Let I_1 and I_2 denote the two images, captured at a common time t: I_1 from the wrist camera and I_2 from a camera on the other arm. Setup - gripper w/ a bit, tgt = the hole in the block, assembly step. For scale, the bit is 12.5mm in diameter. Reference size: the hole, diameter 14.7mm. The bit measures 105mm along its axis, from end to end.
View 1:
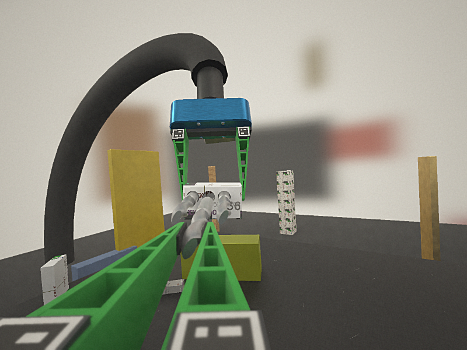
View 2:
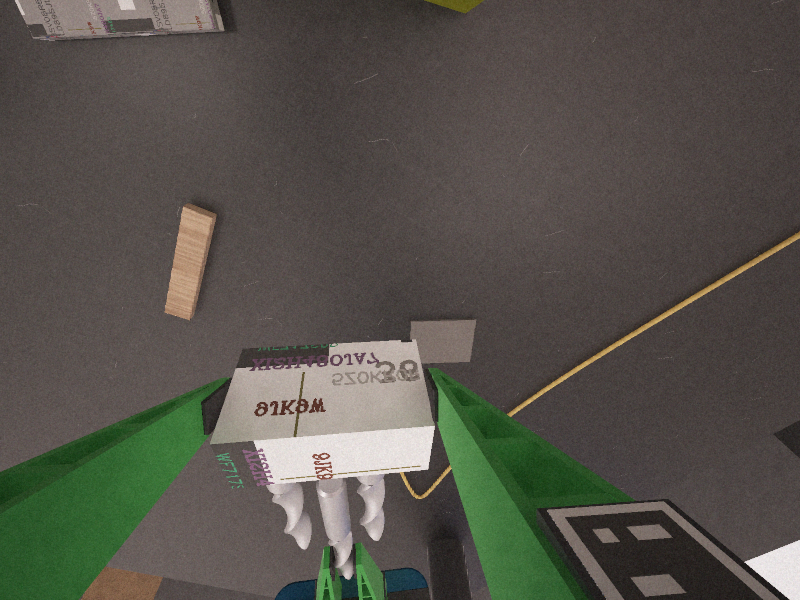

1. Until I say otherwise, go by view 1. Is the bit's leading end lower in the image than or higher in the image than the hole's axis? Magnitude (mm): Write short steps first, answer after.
Leading end at (207,202), hole at (208,197)
Gap along the axis ≈ 26.5 mm
Pushed straight in, it lands at (209,197)
Its miss has a component of 0.3 px down in the image
Scale that way ≈ 0.86 px/mm
Offset = 0.3 / 0.86 = 0.3 mm
So: Lower, 0.3 mm
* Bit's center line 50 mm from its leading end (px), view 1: (201,217)
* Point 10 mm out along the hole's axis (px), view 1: (207,198)
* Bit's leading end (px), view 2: (330,481)
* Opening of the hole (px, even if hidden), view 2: (322,447)
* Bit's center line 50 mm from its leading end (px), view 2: (338,530)
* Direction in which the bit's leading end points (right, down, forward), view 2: [0.03, -0.81, -0.59]
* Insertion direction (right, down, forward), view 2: [0.03, -0.81, -0.59]
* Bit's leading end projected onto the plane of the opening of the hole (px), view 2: (324,446)
